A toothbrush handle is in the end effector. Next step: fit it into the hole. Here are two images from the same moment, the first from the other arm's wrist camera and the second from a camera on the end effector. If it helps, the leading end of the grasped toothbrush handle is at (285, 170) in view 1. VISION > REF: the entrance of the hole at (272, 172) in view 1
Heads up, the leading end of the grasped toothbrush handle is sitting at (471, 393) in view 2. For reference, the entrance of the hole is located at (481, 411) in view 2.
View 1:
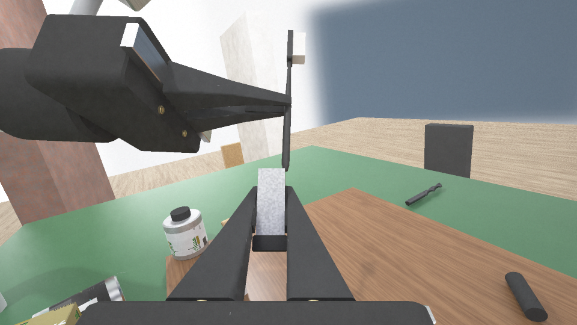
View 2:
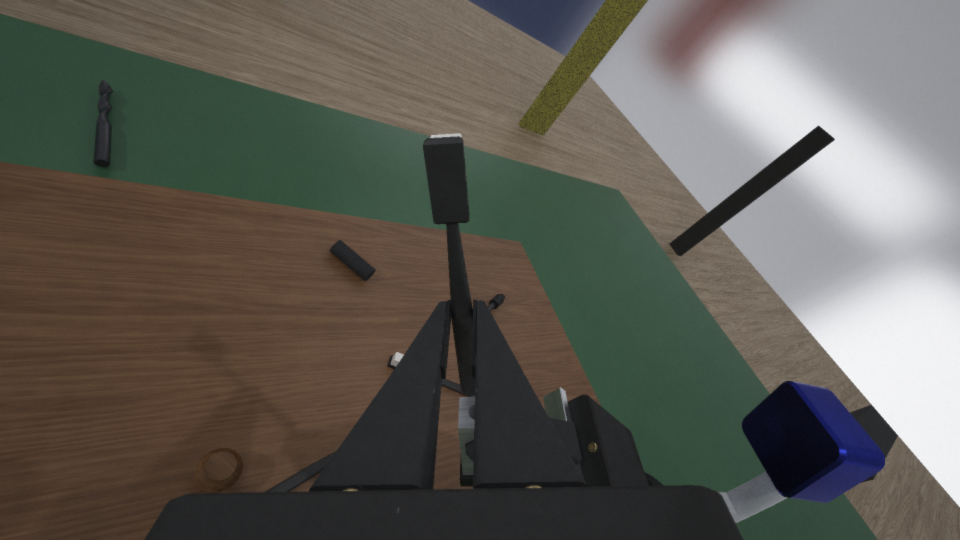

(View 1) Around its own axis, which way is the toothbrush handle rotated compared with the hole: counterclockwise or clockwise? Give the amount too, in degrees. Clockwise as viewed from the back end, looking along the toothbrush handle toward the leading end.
0°
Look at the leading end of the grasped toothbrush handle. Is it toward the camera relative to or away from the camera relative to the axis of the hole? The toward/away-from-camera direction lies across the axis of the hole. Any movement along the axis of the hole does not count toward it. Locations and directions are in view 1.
away
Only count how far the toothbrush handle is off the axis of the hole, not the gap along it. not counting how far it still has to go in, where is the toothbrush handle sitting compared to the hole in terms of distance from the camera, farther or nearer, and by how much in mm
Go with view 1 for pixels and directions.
farther, 4 mm
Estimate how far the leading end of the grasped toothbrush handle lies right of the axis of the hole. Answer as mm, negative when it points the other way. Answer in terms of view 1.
8
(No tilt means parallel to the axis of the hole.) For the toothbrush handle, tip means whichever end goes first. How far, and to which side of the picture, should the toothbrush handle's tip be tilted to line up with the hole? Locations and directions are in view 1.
2° to the right
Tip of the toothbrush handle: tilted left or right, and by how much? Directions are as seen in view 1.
Left by 2°
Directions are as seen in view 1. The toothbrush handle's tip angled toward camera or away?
toward
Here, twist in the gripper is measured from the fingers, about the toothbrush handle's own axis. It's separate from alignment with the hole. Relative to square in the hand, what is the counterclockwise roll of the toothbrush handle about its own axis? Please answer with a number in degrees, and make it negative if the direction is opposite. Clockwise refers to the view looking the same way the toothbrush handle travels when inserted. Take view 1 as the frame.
0
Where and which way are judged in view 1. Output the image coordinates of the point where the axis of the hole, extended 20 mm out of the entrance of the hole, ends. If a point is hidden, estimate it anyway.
(273, 141)
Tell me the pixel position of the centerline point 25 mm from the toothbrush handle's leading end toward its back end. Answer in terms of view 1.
(286, 133)
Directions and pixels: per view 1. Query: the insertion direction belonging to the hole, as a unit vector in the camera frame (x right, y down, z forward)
[0.00, 0.96, -0.30]
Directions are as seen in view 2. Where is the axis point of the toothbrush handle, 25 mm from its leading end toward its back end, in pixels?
(466, 351)
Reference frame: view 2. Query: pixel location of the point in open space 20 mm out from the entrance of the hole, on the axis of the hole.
(479, 380)
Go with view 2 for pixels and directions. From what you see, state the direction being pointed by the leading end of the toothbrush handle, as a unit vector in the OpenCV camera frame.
[0.06, 0.83, 0.56]
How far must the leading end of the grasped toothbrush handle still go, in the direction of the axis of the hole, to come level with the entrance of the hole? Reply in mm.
2 mm
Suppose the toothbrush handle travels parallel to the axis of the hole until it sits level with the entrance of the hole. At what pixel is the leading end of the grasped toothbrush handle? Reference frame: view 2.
(471, 396)
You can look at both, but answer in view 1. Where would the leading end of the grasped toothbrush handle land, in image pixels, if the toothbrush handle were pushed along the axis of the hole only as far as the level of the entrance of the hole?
(285, 174)
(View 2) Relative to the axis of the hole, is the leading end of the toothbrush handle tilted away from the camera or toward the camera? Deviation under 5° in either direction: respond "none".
none
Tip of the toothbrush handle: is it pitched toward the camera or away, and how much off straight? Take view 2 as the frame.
Toward, 2°
